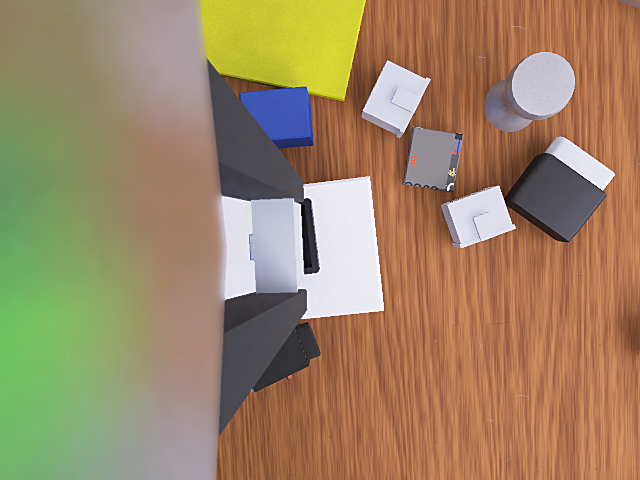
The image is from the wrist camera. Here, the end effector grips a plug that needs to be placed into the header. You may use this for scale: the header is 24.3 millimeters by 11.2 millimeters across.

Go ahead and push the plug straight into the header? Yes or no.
No. Turn the plug 4.4° counterclockwise, as seen from its tail end. Then push it straight in.
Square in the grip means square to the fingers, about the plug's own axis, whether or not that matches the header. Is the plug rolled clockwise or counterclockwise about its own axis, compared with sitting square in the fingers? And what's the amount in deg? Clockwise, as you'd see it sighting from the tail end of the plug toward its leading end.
0.5° counterclockwise
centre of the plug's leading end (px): (285, 241)
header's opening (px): (294, 237)
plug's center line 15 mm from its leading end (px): (278, 245)
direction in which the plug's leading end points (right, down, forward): [0.05, -0.07, 1.00]
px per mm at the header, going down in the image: 2.6
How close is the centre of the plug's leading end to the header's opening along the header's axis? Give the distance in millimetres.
Hard to tell when looking along the axis: roughly 18 to 33 mm. A look from the side would help.
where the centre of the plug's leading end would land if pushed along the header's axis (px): (294, 238)
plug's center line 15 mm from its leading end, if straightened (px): (278, 245)
